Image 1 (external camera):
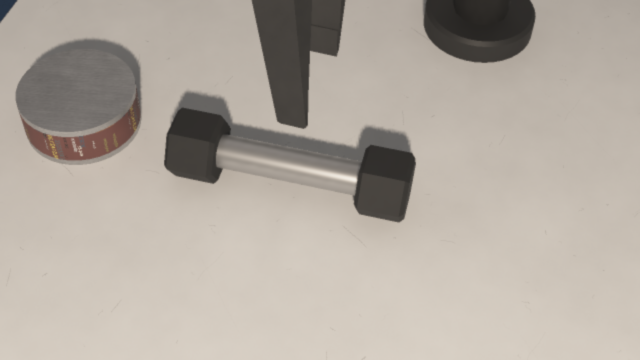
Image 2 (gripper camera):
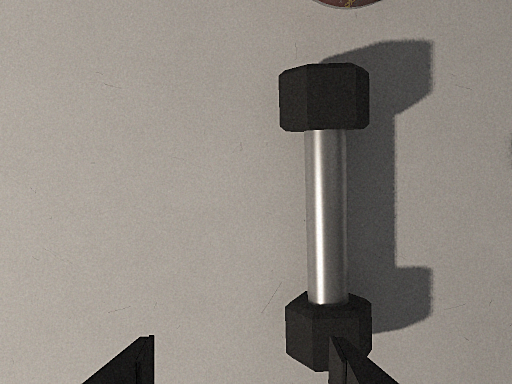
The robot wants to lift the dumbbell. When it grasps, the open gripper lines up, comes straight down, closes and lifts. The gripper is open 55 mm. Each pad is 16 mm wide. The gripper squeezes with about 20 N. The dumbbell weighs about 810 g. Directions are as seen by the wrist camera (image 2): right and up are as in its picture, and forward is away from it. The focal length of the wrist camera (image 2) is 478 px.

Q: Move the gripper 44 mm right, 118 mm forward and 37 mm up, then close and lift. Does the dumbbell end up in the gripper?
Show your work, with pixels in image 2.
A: Open fingertips: (276, 220) and (374, 220)
Their height above the table: 32 mm
Way in: clear.
The fingers overlap it by 2 mm from their tips.
They meet a corner or a slope.
That's too steep for friction to hold.
Answer: No.
